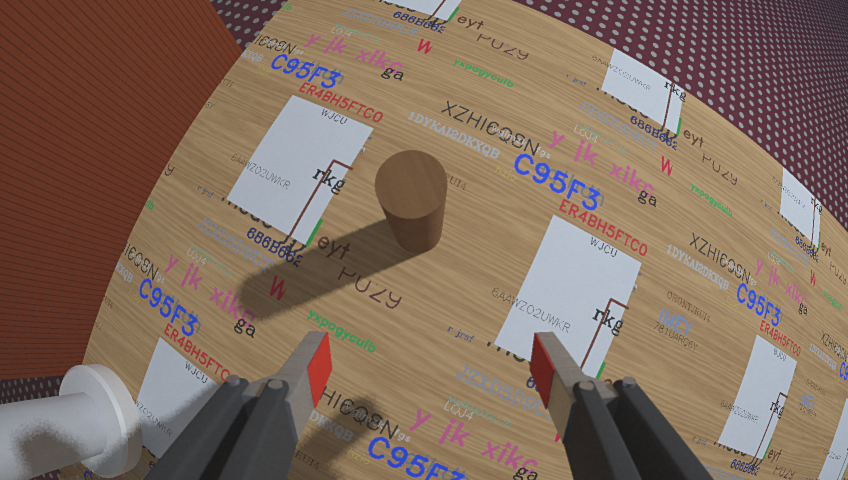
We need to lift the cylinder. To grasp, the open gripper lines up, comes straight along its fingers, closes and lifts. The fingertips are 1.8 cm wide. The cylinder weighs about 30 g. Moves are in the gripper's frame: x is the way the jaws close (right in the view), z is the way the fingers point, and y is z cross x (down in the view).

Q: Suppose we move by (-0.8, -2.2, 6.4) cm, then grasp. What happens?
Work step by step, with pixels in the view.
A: Open fingertips: (342, 255) and (492, 255)
Their height above the table: 2.0 cm
Way in: clear.
The fingers overlap it by 0.8 cm from their tips.
They only catch its edge, so the first finger pushes it aside.
Answer: A finger catches its edge, and pushes it aside.

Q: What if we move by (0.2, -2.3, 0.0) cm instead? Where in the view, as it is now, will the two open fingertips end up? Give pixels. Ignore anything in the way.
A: (330, 299) and (543, 299)

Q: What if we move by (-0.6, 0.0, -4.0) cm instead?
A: (283, 410) and (541, 415)

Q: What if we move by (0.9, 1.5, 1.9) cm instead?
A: (362, 358) and (537, 357)

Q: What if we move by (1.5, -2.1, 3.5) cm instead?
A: (376, 274) and (548, 273)

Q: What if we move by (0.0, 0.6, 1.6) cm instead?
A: (340, 344) and (521, 344)

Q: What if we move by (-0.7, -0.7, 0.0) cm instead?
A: (311, 333) and (515, 336)

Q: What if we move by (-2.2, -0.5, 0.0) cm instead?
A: (279, 337) and (479, 343)

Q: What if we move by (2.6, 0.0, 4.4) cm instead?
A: (402, 308) and (559, 306)
